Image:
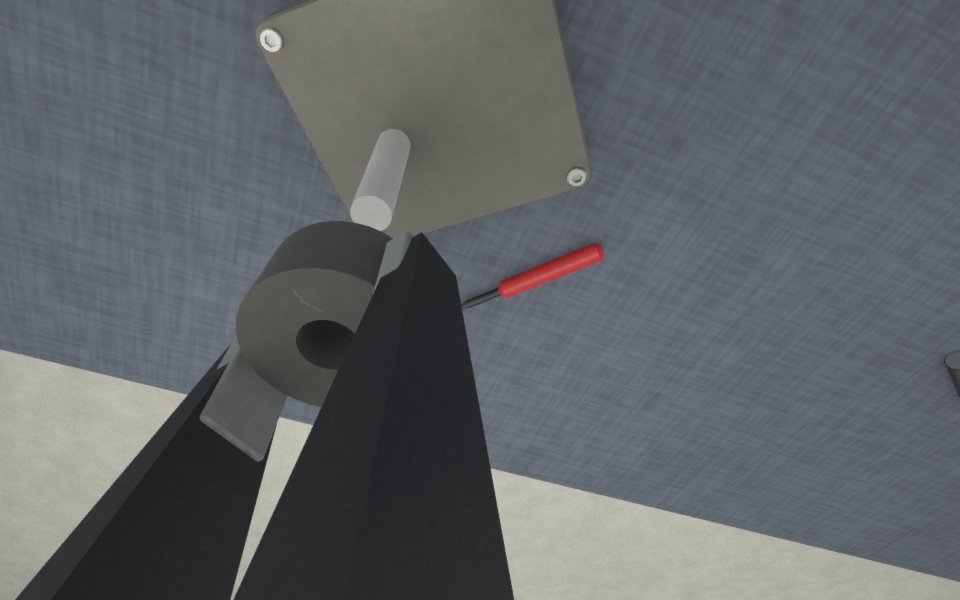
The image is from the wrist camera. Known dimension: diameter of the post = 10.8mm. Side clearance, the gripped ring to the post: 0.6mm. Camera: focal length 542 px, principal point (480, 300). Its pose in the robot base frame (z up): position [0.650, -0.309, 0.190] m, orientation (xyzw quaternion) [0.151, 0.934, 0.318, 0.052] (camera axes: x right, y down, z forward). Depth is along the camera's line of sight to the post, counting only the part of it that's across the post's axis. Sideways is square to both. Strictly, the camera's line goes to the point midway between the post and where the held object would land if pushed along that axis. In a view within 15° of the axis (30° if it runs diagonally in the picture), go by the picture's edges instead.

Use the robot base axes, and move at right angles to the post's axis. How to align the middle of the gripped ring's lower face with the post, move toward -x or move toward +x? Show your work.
Move to the right ≈ -0.8 mm, along [-0.76, 0.65, 0.00]
Move away from the viewer ≈ 0.3 mm, along [0.65, 0.76, 0.00]
x: -0.8 × -0.76 + 0.3 × 0.65 = 0.8 mm
So: +x

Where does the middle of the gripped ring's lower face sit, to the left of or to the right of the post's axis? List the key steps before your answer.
Leading end at (349, 291), post at (371, 214)
Gap along the axis ≈ 33.6 mm
Pushed straight on, it lands at (374, 214)
Its miss has a component of 3.2 px to the right
Scale that way ≈ 3.93 px/mm
Offset = 3.2 / 3.93 = 0.8 mm
So: right

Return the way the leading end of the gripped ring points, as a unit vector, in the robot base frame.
[-0.01, 0.05, -1.00]

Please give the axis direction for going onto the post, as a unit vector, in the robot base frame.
[0.00, 0.00, -1.00]

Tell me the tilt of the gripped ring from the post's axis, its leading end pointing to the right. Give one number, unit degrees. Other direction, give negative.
2

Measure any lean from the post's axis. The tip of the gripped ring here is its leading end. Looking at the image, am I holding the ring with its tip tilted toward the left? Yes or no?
No

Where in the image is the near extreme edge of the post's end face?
(376, 197)

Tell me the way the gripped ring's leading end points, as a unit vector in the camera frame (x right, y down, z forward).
[0.02, -0.57, 0.82]

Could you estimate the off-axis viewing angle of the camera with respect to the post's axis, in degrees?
31 deg

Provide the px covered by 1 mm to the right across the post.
3.9
